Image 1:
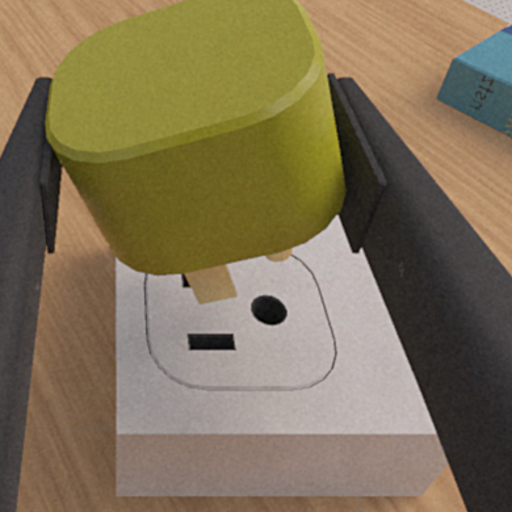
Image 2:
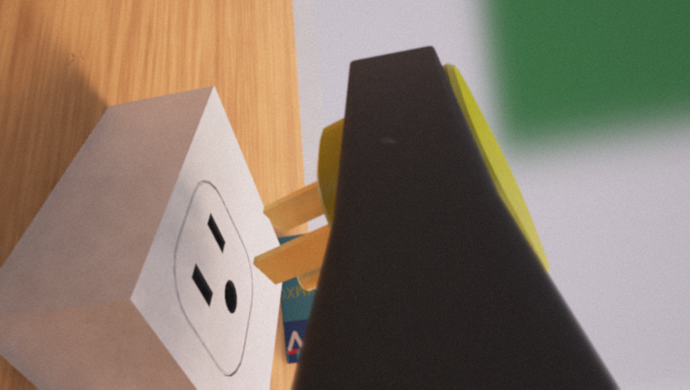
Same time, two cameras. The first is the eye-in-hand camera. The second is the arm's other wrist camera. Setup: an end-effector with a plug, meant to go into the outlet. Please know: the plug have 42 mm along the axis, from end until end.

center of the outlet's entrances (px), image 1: [235, 310]
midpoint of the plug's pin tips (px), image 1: [243, 259]
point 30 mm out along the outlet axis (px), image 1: [261, 190]
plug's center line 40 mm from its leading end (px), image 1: [176, 73]
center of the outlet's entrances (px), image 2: [220, 276]
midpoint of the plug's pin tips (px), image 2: [284, 261]
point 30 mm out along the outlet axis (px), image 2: [380, 253]
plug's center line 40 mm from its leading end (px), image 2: [490, 172]
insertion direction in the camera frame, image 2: [-0.98, 0.16, 0.13]
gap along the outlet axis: 12 mm
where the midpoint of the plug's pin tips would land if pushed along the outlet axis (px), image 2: [221, 270]
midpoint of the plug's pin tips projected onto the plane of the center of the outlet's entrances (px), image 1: [234, 303]
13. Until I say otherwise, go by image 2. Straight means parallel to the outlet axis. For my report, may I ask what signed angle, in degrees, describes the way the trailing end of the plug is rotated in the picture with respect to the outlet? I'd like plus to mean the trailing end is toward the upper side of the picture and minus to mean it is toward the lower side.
+13°
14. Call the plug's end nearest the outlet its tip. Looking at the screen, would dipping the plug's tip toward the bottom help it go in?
No
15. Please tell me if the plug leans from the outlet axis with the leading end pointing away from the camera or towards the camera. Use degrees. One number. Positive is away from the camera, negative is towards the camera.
15
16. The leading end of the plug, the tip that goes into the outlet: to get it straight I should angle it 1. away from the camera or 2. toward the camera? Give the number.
2
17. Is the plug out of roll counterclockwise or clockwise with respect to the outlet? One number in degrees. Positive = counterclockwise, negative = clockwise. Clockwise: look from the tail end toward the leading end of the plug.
0
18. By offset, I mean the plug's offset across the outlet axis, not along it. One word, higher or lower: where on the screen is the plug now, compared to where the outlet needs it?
higher
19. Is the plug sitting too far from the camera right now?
Yes
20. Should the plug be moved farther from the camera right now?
No
